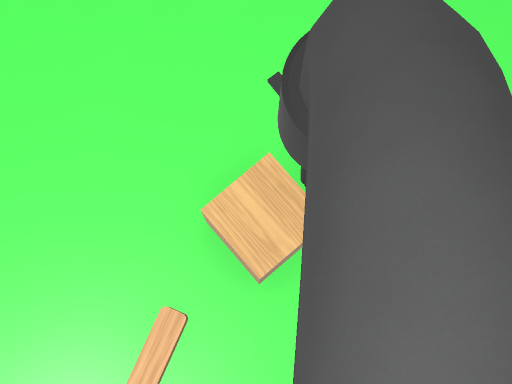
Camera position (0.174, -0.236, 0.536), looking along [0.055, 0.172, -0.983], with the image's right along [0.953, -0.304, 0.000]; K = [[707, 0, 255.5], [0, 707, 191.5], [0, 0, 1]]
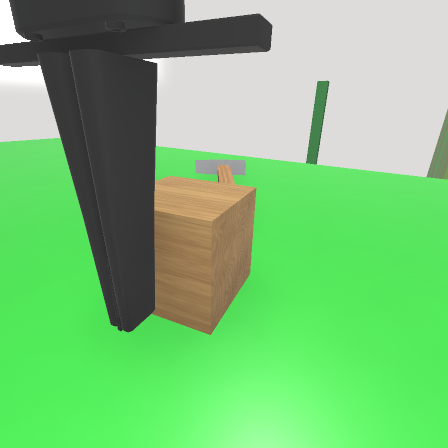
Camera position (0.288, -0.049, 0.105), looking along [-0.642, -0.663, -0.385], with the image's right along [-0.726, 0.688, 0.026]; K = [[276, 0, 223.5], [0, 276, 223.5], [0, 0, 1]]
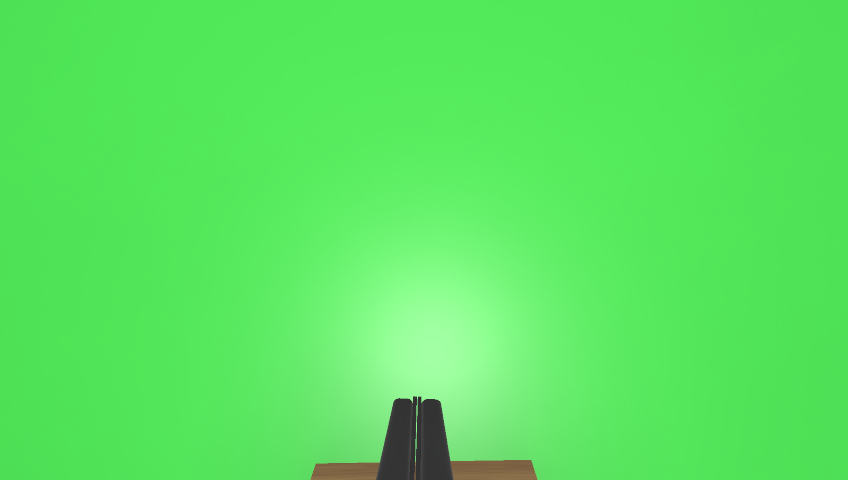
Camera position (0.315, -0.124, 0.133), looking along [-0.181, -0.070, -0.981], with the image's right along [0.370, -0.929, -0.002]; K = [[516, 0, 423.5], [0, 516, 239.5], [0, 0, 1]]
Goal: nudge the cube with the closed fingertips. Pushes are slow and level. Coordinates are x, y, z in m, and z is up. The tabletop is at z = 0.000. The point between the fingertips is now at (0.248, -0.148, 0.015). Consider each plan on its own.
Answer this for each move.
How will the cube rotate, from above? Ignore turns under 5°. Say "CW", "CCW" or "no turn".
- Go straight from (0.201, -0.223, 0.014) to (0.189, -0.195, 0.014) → CW
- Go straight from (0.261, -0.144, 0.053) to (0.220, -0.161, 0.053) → no turn
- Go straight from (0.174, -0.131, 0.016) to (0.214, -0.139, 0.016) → CW
